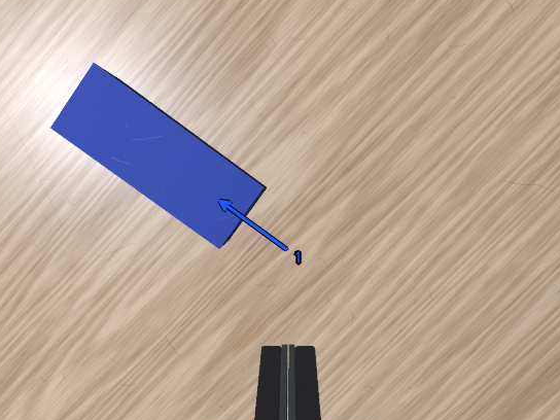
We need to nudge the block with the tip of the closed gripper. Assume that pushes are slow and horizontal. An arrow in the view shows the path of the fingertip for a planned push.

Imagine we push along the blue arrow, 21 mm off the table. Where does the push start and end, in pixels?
From (286, 248) to (220, 201)

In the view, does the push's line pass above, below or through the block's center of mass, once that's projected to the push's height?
Through it

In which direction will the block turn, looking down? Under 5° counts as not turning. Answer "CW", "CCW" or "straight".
straight
